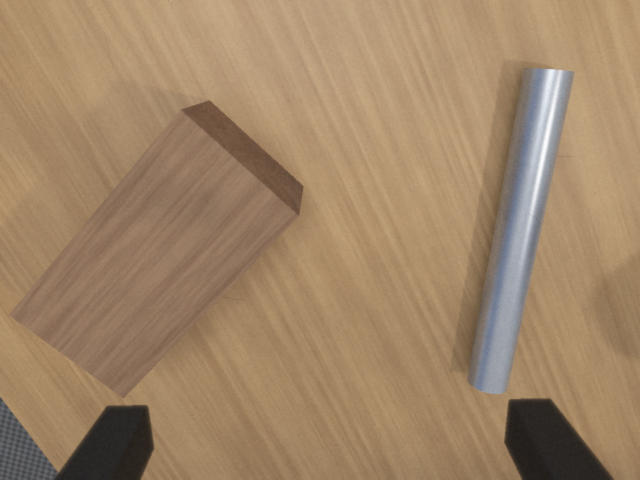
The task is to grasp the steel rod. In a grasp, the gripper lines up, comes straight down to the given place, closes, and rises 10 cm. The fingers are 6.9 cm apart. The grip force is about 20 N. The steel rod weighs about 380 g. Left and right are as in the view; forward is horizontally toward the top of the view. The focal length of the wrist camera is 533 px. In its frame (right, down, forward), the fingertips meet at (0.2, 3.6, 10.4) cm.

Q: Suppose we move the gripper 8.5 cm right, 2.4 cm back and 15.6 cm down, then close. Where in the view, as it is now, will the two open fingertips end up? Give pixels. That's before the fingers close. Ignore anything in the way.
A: (427, 261) and (570, 258)

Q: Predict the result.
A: It's held firmly, and lifts cleanly.

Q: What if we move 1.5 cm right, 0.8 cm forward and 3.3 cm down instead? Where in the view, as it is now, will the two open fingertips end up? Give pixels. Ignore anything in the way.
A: (248, 315) and (526, 310)

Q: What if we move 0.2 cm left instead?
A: (140, 428) and (494, 422)
